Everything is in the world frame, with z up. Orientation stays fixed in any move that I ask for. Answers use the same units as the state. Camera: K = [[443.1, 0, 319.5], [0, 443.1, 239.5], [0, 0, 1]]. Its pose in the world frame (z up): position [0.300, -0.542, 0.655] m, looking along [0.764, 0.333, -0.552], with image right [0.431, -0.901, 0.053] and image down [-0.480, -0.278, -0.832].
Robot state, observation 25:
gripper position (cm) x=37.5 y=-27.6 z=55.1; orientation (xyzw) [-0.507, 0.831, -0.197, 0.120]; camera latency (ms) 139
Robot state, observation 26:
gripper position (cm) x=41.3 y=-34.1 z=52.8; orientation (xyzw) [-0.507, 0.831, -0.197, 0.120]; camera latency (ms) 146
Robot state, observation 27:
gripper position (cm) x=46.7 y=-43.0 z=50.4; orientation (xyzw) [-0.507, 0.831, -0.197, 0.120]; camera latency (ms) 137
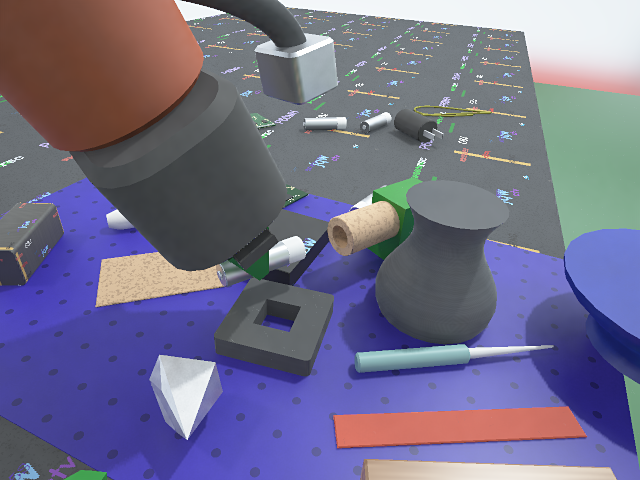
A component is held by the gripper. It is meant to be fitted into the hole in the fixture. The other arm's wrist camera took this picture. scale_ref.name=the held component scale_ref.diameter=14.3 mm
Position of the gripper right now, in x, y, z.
x=46.7 y=-43.0 z=50.4
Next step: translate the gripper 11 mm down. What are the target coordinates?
x=46.7 y=-43.0 z=49.3
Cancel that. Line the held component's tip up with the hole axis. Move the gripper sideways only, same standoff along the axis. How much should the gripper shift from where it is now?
x=0.0 y=0.0 z=-0.4
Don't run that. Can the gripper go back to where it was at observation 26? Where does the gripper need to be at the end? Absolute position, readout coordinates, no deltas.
x=41.3 y=-34.1 z=52.8
